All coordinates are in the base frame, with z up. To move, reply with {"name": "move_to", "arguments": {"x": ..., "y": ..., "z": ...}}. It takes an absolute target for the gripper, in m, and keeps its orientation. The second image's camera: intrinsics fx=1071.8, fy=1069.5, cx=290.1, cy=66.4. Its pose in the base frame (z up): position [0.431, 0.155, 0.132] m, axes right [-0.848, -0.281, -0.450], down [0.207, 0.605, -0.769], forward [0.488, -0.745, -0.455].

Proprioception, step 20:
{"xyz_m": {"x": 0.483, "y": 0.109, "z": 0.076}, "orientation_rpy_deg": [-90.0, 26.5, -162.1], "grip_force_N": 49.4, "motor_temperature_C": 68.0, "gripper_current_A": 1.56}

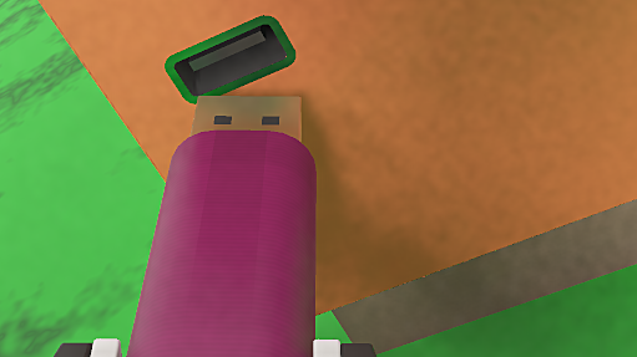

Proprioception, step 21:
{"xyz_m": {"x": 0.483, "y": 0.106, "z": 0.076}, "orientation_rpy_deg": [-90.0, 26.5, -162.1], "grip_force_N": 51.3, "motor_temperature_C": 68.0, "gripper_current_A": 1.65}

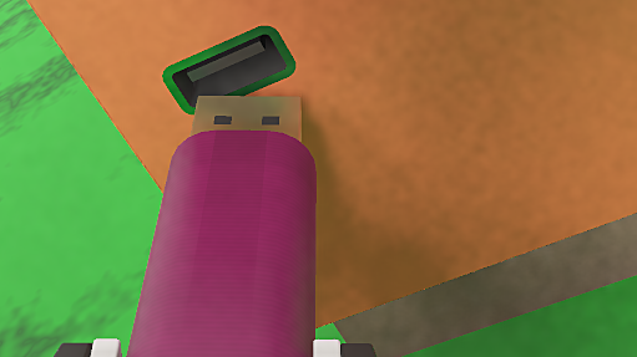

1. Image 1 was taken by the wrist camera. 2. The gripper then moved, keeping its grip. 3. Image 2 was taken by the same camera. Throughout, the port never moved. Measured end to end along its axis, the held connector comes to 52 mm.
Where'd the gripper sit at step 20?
{"x": 0.483, "y": 0.109, "z": 0.076}
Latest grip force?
51.3 N
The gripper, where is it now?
{"x": 0.483, "y": 0.106, "z": 0.076}
